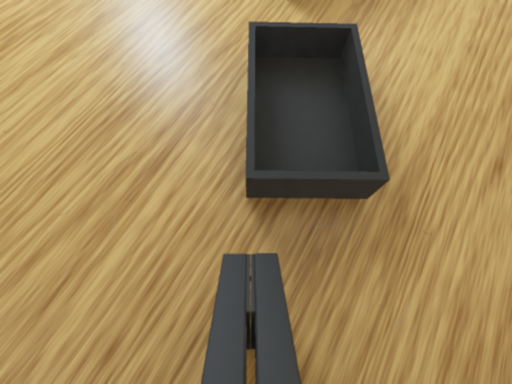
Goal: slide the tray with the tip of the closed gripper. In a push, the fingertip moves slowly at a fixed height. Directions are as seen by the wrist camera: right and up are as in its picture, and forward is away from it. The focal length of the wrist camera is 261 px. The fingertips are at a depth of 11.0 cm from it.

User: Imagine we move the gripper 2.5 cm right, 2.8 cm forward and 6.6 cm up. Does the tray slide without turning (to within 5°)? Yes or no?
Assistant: Yes
